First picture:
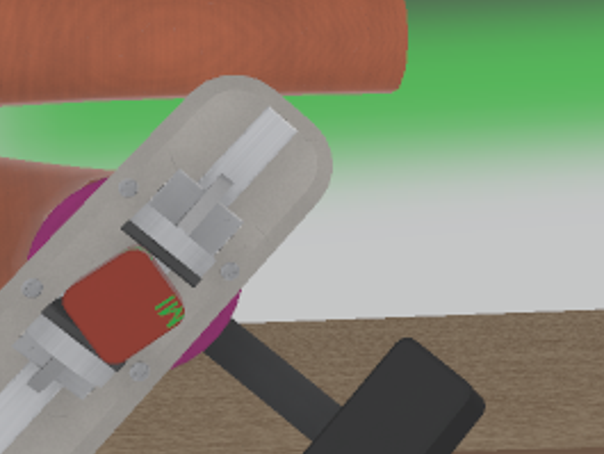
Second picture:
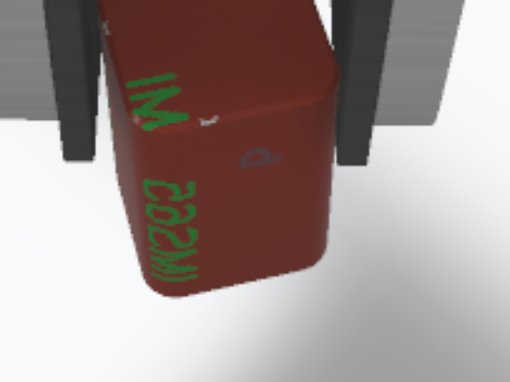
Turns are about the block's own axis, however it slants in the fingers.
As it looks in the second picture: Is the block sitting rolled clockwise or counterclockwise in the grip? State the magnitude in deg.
15° counterclockwise
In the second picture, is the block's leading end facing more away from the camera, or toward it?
Away
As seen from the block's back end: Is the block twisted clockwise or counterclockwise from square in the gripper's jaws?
Counterclockwise
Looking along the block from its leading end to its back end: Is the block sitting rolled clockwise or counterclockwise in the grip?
Clockwise
